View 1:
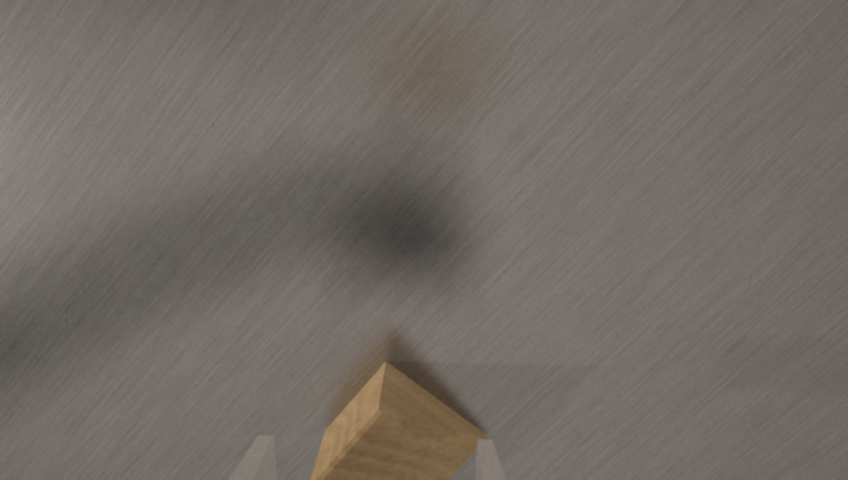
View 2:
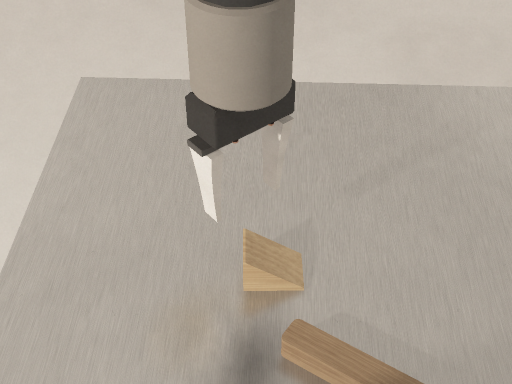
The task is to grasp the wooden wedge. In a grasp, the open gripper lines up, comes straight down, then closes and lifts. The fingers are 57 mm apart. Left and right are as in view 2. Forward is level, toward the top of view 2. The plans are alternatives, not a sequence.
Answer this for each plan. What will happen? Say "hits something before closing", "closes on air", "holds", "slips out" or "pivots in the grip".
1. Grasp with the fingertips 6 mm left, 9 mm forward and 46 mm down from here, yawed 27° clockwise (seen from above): closes on air
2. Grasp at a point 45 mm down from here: slips out
